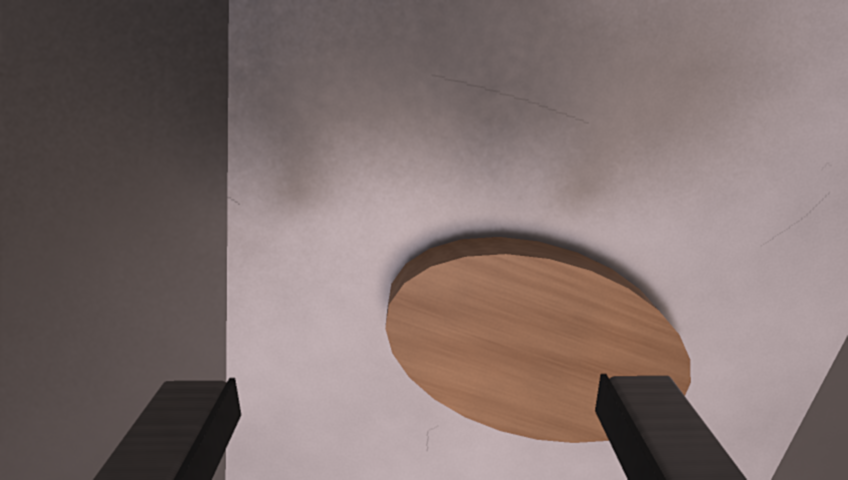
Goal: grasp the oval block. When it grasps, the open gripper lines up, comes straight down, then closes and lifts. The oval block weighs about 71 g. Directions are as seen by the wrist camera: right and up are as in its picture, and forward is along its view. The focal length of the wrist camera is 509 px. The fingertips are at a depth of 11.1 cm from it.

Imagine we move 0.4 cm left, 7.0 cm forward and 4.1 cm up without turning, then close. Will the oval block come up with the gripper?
No

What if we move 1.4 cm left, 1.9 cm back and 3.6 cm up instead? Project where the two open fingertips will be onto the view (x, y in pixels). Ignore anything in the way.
(121, 227) and (555, 224)

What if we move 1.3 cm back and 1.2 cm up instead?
(213, 352) and (620, 348)

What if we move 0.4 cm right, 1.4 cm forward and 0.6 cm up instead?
(275, 353) and (594, 350)

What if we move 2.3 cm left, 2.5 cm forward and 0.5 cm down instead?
(187, 386) and (480, 383)

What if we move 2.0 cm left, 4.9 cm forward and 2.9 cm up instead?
(230, 256) and (480, 254)
